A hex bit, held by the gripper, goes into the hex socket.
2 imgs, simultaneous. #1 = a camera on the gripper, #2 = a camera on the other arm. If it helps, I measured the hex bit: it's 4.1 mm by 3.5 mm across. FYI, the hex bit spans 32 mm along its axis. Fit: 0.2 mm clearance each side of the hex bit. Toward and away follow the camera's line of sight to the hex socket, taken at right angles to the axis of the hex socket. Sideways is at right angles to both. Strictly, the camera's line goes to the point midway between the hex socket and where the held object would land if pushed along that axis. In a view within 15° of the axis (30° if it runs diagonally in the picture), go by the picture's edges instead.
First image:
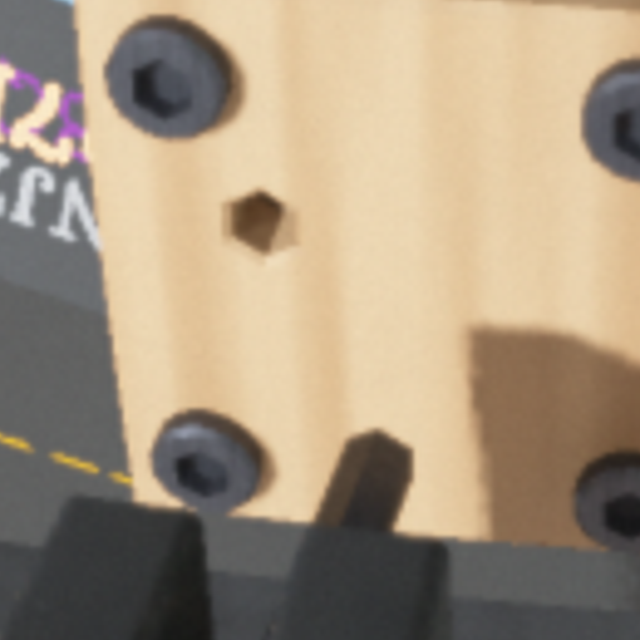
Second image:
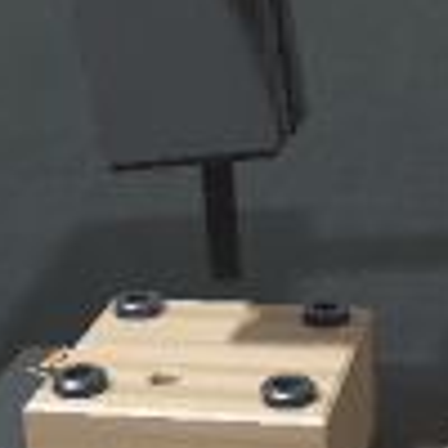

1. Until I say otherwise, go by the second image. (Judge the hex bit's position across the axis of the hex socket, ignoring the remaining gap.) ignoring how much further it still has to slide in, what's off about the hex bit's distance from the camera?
it's too far

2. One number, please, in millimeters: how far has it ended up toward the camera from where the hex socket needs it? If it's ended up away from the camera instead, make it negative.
-6 mm
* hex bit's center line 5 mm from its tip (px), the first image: (357, 516)
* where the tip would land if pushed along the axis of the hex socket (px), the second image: (230, 353)

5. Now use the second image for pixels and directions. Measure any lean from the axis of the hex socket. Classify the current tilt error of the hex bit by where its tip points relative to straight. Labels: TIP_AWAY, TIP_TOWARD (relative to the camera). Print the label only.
TIP_AWAY

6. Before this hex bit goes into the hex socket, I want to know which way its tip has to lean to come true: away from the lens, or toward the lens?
Toward the lens
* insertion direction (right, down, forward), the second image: [0.01, 0.92, 0.40]
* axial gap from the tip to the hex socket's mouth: 0.010 m

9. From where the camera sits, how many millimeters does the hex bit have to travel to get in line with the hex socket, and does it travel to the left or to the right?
9 mm, to the left

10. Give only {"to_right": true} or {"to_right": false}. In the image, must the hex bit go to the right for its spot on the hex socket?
{"to_right": false}
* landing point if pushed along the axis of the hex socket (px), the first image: (411, 337)

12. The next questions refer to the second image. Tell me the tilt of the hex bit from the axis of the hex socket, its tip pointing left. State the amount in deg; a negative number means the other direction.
-1

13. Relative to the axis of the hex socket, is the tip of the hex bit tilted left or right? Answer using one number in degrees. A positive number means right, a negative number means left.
1
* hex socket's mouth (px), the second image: (164, 376)
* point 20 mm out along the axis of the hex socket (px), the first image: (172, 463)
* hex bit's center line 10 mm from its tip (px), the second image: (220, 208)
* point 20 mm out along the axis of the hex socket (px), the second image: (153, 226)
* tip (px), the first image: (381, 454)
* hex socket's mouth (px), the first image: (262, 228)
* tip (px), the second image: (226, 280)
